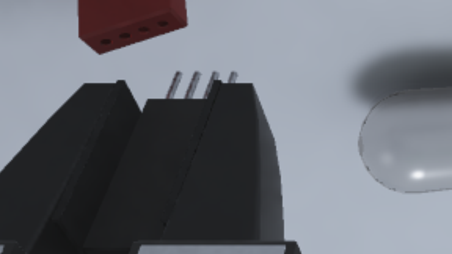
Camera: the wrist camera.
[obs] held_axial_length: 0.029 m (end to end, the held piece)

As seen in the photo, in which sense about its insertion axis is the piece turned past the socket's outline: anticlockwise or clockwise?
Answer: clockwise
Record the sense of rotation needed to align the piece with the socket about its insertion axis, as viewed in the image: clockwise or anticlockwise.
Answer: anticlockwise
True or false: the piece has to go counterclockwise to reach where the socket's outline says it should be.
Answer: True.
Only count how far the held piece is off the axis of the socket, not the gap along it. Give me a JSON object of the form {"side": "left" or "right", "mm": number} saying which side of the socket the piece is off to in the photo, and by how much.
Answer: {"side": "right", "mm": 8}
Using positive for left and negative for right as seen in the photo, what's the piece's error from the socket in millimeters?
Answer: -8 mm
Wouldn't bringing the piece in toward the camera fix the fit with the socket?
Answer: Yes
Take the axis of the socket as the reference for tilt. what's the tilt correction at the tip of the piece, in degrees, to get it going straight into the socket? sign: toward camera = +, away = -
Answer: +7°
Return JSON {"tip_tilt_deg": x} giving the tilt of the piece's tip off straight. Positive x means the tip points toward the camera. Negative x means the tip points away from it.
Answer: {"tip_tilt_deg": -7}
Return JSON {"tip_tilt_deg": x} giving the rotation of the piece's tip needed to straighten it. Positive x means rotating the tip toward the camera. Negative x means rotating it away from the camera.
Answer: {"tip_tilt_deg": 7}
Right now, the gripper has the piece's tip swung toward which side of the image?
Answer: Right
